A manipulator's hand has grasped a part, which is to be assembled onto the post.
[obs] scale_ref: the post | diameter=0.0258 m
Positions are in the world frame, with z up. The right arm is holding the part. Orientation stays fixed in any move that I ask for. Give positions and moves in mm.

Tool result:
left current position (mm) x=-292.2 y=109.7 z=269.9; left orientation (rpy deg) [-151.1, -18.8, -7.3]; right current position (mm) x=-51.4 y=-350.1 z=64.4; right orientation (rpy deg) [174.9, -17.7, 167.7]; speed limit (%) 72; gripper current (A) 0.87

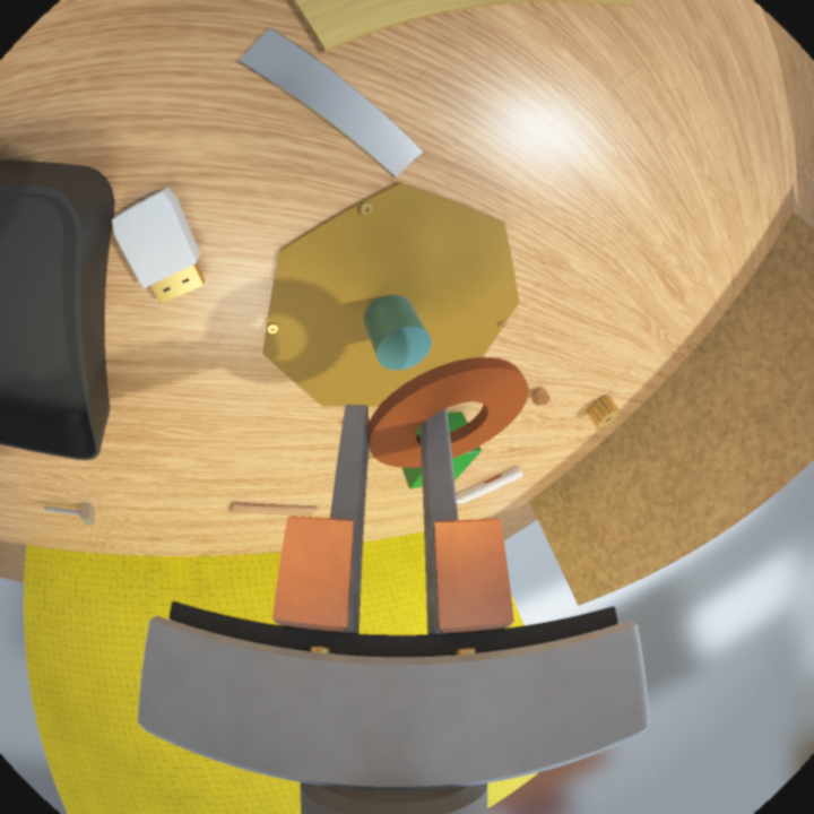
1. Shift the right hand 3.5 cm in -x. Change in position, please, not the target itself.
x=-35.0 y=0.0 z=0.0
